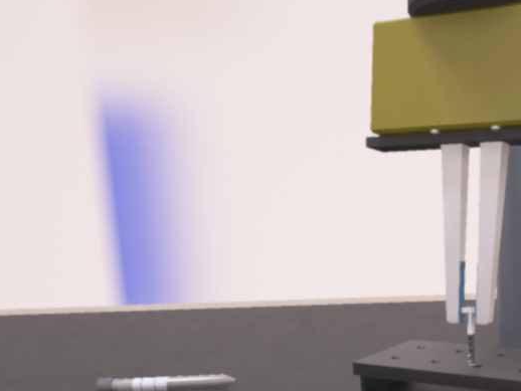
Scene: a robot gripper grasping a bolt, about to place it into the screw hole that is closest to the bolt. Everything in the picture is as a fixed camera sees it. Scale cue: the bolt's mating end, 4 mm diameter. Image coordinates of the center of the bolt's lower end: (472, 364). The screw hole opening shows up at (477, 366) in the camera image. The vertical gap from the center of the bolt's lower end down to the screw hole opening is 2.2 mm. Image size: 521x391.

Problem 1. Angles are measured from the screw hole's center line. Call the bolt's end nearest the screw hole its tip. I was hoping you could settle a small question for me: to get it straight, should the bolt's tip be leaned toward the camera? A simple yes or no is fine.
No

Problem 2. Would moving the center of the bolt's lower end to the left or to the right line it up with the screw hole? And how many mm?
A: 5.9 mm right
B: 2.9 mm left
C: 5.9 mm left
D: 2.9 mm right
D

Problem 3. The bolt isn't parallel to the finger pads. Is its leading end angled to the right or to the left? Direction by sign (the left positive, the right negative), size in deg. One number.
-4.3
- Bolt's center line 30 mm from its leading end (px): (470, 308)
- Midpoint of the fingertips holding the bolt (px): (469, 323)
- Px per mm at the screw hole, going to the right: 1.9
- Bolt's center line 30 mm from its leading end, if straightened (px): (470, 309)
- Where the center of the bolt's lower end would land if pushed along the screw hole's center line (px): (472, 368)
